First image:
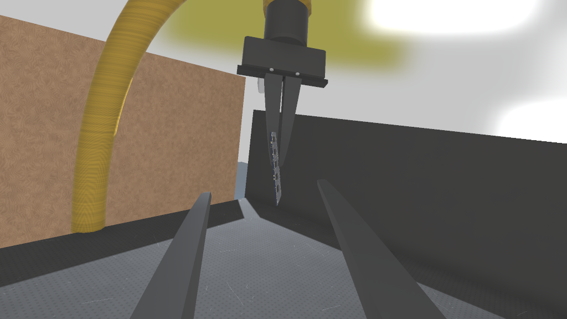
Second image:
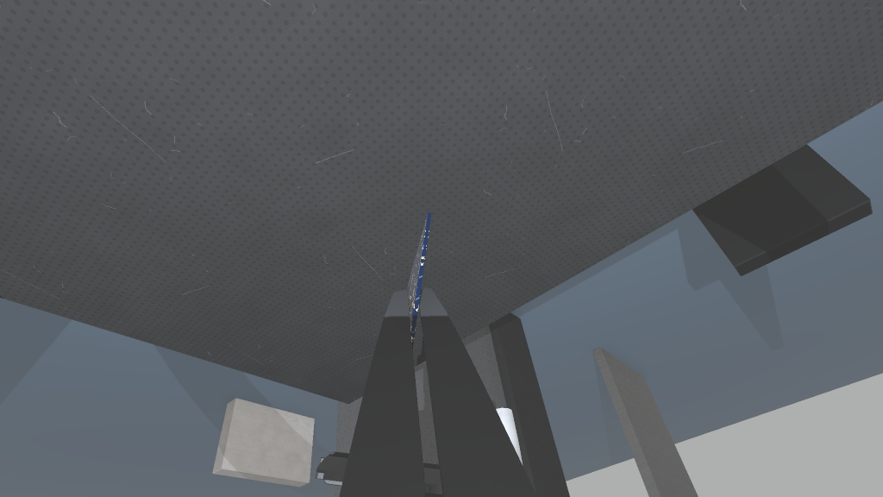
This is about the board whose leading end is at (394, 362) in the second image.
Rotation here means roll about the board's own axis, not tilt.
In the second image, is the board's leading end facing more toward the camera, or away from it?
Away
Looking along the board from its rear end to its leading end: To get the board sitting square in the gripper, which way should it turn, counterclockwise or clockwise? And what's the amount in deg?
Counterclockwise, 11°
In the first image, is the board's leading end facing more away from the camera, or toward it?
Toward
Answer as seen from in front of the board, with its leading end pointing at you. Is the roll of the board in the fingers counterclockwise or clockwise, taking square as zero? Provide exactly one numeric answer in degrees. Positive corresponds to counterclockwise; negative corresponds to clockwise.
+11
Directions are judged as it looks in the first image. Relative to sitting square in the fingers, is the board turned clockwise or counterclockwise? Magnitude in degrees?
Counterclockwise, 11°
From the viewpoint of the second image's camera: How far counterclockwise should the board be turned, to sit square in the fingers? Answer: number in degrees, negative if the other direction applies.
+11
